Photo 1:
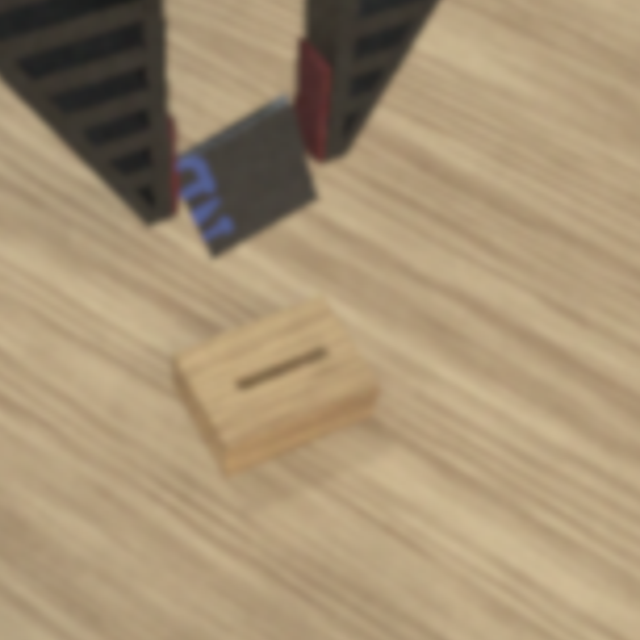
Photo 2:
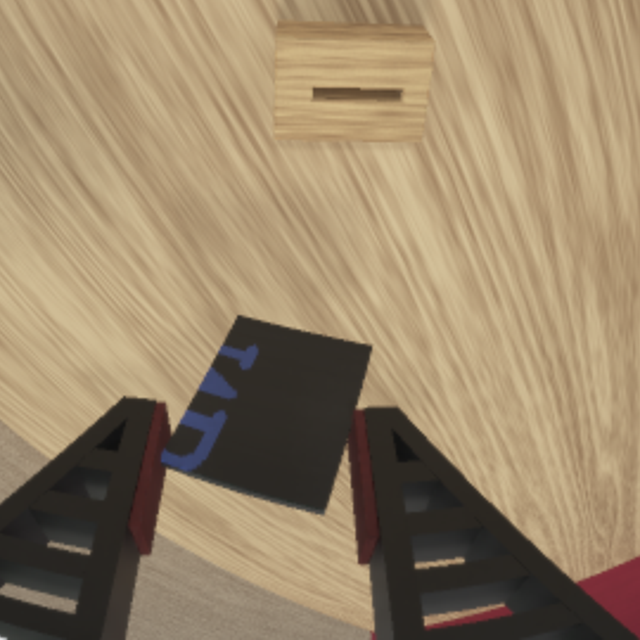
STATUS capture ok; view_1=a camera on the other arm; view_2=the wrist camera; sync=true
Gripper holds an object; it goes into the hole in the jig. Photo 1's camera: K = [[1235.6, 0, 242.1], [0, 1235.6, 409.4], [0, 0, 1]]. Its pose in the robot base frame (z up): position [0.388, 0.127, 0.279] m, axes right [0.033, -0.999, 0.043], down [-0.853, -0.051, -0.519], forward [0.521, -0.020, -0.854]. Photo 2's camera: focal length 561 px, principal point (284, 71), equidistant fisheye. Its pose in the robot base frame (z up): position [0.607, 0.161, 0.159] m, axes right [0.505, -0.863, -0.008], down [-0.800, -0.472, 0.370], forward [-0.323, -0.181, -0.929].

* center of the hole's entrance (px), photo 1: (282, 367)
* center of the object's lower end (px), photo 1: (263, 226)
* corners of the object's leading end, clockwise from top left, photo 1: (207, 253), (314, 192), (319, 199), (212, 261)
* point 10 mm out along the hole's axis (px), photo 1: (285, 345)
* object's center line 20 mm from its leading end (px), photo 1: (241, 169)
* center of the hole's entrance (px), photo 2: (358, 94)
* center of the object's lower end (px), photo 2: (304, 334)
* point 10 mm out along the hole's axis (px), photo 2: (362, 110)
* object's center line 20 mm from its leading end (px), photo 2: (267, 425)
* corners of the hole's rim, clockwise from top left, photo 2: (313, 87), (403, 90), (401, 101), (312, 99)
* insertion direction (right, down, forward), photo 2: [0.01, -0.37, 0.93]
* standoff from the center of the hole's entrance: 76.3 mm
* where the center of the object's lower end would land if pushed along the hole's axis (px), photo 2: (298, 130)
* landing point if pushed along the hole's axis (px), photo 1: (245, 426)
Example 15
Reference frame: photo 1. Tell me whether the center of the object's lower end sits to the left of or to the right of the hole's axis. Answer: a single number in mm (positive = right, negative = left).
-7.4
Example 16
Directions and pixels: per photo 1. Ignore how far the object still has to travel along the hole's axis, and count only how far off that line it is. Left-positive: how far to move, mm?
-7.4 mm
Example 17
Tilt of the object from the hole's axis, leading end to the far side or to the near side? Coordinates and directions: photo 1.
far side
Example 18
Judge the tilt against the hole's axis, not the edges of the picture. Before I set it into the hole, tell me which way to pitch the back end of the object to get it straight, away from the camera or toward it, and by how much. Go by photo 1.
Away from the camera by 9.9°
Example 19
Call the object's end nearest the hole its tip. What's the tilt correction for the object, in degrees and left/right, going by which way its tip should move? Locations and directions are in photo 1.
13.7° left
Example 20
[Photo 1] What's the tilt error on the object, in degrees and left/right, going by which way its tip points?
13.7° right
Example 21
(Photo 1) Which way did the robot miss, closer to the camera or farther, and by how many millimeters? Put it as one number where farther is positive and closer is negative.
-18.5 mm
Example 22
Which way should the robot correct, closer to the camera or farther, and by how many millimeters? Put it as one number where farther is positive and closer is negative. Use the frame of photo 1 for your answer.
+18.5 mm
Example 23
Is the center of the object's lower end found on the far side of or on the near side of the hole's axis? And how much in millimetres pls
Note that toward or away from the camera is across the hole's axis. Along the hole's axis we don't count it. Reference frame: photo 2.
8.3 mm to the far side
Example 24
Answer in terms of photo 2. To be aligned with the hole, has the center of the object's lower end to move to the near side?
yes
